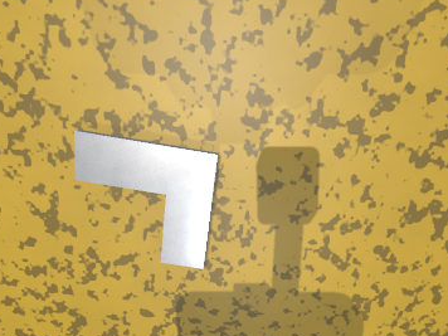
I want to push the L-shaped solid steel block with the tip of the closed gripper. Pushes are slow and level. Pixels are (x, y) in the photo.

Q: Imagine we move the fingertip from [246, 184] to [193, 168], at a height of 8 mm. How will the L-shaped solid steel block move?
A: It slides, and turns counterclockwise by about 20° (seen from above).
